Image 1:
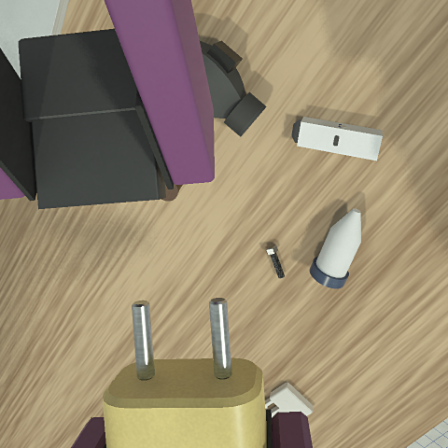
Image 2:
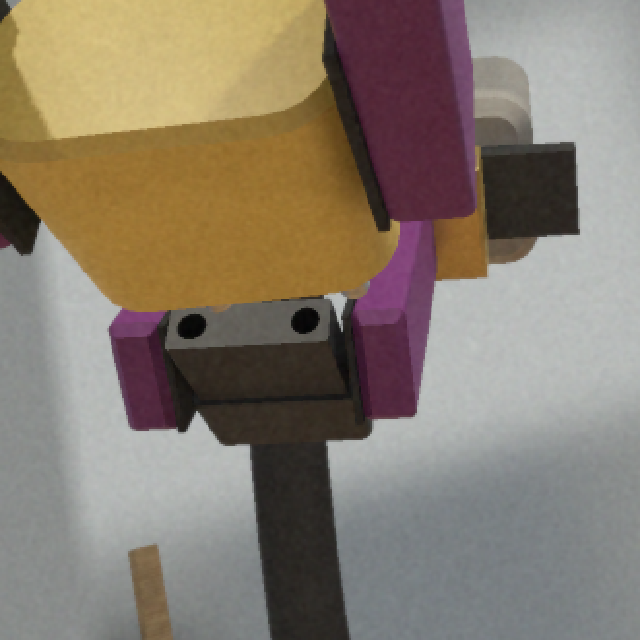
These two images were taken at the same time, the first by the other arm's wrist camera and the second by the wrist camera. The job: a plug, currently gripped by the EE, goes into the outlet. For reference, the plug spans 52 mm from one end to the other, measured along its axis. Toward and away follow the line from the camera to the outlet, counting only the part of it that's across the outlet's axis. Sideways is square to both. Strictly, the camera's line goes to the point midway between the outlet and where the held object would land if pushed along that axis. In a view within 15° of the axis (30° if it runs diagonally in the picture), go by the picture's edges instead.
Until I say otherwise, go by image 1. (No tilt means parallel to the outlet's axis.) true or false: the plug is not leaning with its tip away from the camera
true

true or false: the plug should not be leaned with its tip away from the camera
false

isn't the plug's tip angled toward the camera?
yes

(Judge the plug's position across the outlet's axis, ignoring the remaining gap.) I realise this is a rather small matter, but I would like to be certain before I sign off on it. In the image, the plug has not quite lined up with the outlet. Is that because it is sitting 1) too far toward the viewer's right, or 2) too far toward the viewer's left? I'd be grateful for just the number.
1

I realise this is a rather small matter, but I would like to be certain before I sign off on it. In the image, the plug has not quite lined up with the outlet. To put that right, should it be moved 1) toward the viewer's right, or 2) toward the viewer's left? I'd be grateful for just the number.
2

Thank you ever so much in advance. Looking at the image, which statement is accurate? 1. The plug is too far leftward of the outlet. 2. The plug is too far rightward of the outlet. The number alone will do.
2

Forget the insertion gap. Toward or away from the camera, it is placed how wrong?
Too far away from the camera

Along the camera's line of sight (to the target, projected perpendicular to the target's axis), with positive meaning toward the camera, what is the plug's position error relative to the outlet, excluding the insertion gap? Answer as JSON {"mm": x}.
{"mm": -6.1}

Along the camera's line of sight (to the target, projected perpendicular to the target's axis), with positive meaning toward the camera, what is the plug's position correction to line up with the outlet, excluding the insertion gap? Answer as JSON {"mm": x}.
{"mm": 6.1}
